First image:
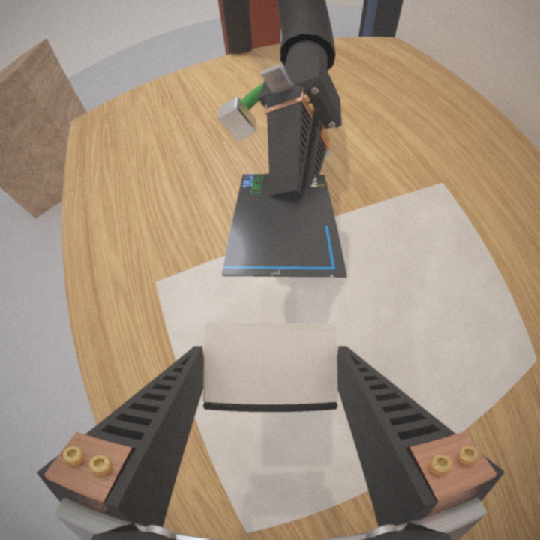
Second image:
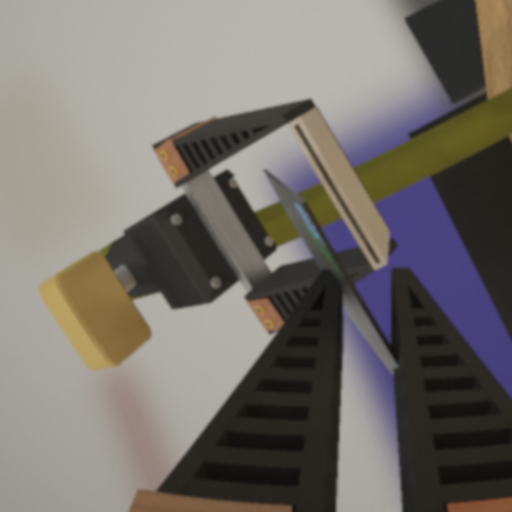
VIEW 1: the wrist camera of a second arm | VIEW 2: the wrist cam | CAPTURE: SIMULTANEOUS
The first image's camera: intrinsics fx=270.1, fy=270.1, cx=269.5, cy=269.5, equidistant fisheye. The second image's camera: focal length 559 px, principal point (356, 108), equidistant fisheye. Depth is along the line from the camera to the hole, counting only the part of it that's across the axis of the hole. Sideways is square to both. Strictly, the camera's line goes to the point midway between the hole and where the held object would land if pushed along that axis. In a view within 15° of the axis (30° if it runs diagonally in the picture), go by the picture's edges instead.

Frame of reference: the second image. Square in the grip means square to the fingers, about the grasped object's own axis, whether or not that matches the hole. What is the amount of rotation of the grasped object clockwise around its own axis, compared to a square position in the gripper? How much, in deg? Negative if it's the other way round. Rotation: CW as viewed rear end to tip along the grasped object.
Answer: -28
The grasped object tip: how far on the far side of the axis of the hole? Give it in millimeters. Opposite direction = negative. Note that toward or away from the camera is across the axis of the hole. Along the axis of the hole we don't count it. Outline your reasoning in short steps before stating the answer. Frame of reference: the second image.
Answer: The second image: tip at (307, 245), hole at (338, 195)
The first image: tip at (284, 276), hole at (270, 324)
Let g be the gap along the axis, d the offset away from the second image's camera, and s the offset to the right in the second image
s ≈ -2.0 mm
In the second image it looks 17.8 mm out along the axis: 0.27 g + 0.96 d + 0.02 s = 17.8
In the first image it looks 20.0 mm out along the axis: 0.99 g + 0.13 d - 0.09 s = 20.0
Solving: g = 18.3 mm, d = 13.4 mm
=> 13.4
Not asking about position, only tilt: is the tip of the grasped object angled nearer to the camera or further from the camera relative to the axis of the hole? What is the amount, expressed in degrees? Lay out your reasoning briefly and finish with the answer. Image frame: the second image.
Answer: Tip at (307, 245)
50 mm back along its center line: (341, 287)
If it were straight, that would be at (271, 317)
The difference has a component of 51.0 px nearer to the camera
At about 3.93 px/mm, that's 51.0 / 3.93 = 13.0 mm
Its rear end leans asin(13.0 / 50) = 15° that way, so its tip points further from the camera
=> 15 deg further
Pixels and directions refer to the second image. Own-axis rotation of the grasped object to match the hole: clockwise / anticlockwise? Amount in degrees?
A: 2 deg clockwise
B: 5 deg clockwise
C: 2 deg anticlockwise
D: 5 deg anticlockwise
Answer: C
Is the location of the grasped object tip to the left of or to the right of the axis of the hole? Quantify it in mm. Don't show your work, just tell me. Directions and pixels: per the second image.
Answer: 2.0 mm left
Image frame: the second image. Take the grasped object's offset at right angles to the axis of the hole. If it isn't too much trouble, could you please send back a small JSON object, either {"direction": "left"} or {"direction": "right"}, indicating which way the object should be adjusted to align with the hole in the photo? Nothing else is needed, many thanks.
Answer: {"direction": "right"}
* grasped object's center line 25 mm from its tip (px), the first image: (284, 236)
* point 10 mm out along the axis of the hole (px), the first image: (270, 302)
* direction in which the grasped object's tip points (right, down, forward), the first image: [-0.03, 0.76, -0.65]
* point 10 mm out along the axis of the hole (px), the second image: (334, 203)
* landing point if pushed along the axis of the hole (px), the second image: (316, 227)
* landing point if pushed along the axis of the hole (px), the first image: (285, 319)
